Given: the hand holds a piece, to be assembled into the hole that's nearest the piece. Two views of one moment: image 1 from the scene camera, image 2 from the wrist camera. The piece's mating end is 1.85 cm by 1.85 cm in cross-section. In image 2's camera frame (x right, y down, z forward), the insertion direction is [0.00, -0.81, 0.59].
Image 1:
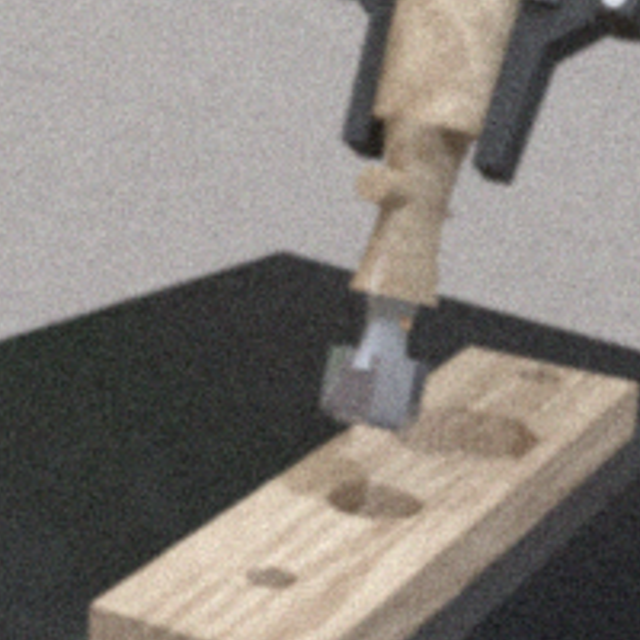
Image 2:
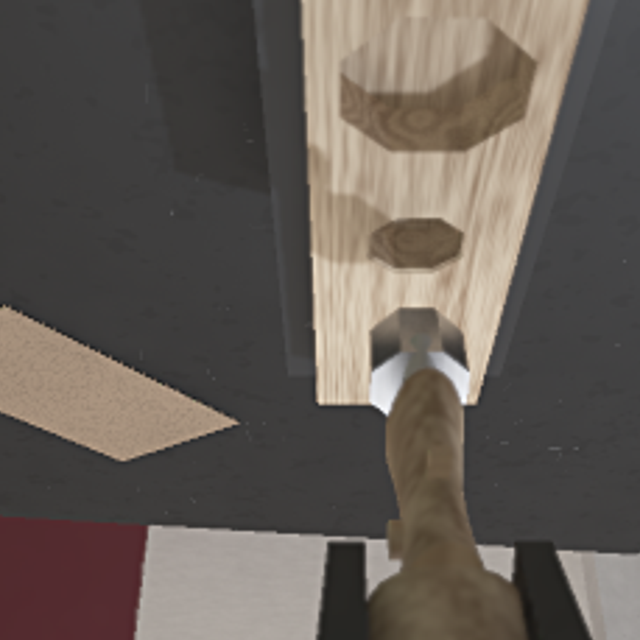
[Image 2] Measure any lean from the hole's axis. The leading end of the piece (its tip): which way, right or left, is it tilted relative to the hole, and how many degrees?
Left, 2°
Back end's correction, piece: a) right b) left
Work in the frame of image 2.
b
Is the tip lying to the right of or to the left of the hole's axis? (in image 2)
left
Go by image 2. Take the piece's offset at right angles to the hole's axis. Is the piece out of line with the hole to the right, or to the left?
left
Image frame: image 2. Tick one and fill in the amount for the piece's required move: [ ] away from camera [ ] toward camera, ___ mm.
Toward camera, 6 mm
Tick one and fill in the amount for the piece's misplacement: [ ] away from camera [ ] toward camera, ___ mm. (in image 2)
Away from camera, 6 mm
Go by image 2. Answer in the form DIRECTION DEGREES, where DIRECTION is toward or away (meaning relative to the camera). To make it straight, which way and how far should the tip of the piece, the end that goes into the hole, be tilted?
toward 19
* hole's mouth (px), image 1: [375, 499]
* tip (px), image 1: [366, 424]
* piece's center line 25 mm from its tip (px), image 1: [392, 302]
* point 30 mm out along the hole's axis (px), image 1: [386, 362]
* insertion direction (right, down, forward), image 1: [-0.05, 0.95, 0.31]
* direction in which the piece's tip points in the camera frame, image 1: [-0.21, 0.98, 0.02]
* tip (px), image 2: [414, 337]
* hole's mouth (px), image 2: [416, 246]
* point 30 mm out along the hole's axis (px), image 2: [423, 376]
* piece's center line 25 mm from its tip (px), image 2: [423, 431]
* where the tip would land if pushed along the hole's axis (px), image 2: [410, 262]
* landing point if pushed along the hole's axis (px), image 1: [359, 507]
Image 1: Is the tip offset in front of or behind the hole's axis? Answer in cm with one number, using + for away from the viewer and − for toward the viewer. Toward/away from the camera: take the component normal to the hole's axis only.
-0.5
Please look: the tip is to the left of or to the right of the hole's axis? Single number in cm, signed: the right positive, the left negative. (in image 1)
-0.3
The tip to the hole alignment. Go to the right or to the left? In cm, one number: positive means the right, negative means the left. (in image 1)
+0.3
